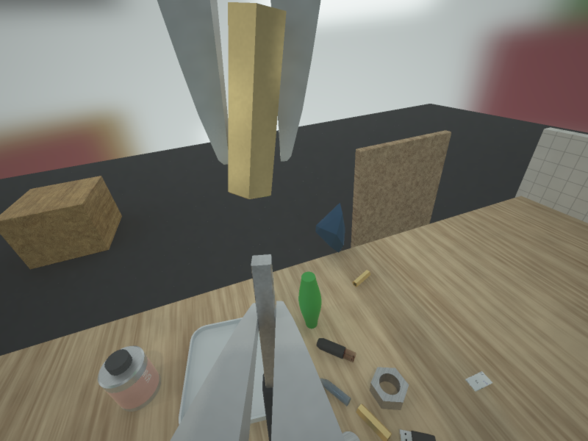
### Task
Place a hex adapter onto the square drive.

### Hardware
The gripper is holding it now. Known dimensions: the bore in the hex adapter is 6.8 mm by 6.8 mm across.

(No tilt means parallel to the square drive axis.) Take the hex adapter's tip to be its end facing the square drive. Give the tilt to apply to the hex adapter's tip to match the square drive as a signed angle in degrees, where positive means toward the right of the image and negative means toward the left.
+8°
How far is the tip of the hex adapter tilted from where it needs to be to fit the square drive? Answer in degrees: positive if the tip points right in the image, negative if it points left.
-8°
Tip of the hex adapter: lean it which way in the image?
Right
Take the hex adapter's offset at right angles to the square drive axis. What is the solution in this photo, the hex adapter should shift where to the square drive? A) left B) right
B
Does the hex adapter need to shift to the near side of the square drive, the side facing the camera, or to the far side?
far
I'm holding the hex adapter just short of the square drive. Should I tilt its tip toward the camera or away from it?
Toward the camera.
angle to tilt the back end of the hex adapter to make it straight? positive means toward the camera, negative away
-8°
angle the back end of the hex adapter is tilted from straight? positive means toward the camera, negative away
+8°
